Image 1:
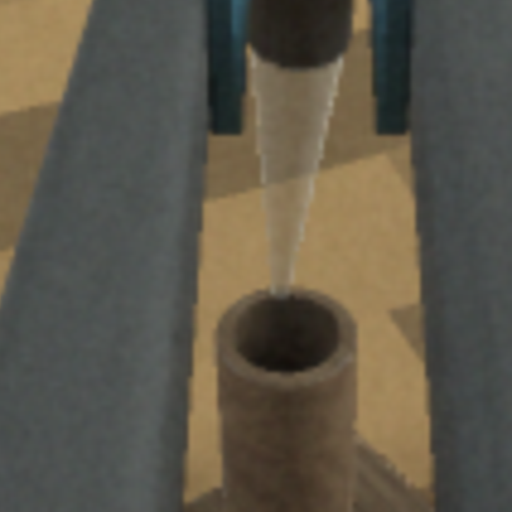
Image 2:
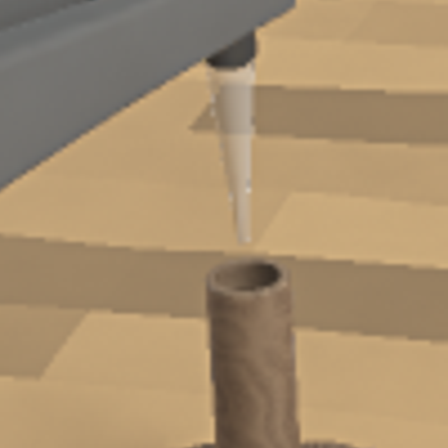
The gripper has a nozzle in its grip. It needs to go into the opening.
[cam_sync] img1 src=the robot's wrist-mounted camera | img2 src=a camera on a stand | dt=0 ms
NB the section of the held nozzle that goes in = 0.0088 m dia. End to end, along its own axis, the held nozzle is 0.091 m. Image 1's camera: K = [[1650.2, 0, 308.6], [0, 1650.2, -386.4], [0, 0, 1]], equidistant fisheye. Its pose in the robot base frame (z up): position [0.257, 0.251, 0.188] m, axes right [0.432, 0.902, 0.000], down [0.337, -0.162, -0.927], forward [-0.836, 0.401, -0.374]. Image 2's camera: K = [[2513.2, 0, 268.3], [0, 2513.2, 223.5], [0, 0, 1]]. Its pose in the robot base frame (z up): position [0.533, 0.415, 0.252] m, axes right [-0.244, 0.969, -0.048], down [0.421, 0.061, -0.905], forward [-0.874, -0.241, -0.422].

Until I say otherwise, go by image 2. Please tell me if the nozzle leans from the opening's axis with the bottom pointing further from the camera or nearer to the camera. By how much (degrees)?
Further, 6 degrees
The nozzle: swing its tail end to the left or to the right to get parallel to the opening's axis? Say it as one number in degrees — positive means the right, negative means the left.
1
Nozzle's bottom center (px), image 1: (279,293)
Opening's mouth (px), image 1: (286,333)
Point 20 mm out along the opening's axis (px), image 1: (284,201)
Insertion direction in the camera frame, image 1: [0.00, 0.93, 0.37]
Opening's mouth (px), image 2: (248,275)
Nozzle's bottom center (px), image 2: (242,242)
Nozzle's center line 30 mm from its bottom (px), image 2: (231,93)
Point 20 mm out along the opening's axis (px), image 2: (242,174)
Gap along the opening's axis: 7 mm
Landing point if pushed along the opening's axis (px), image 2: (244,275)
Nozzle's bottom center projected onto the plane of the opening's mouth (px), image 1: (280,334)
